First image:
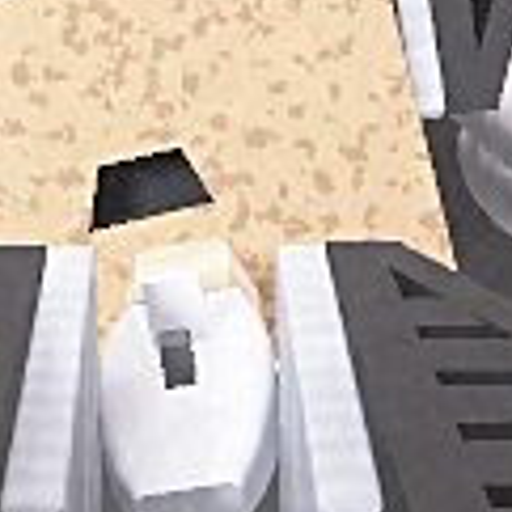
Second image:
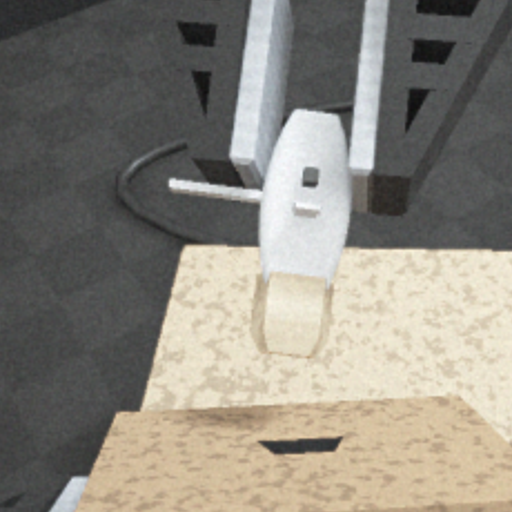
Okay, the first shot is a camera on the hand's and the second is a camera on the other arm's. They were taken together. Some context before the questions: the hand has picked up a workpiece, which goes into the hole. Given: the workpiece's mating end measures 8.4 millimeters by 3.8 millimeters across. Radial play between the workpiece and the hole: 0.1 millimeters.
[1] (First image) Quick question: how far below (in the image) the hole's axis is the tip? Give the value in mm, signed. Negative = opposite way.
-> 4.1
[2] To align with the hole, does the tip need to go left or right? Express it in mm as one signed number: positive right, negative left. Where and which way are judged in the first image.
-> -1.9
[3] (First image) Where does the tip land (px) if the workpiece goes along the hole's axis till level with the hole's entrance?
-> [173, 248]
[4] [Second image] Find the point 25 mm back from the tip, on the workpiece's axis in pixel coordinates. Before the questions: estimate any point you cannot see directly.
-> [314, 123]
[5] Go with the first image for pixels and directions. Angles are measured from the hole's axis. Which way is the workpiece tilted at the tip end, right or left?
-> Right
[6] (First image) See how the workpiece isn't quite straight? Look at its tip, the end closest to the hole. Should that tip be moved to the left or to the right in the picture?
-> Left
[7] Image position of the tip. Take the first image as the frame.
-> [186, 263]
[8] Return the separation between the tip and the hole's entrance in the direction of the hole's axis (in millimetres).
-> 8.1 mm
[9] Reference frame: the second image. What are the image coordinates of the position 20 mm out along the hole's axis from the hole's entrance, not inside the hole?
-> [298, 242]
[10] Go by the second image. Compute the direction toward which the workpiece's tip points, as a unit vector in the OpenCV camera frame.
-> [-0.11, 0.97, -0.21]
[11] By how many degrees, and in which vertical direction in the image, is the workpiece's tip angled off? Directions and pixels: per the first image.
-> 18° up
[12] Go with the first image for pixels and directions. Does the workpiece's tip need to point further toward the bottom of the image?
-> Yes
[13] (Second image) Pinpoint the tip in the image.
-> [287, 354]
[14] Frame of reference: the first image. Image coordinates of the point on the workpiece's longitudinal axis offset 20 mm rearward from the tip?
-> [189, 440]
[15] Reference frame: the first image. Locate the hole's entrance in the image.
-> [145, 186]
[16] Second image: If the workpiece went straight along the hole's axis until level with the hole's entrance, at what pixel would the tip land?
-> [289, 431]
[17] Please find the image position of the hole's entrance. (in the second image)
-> [302, 446]
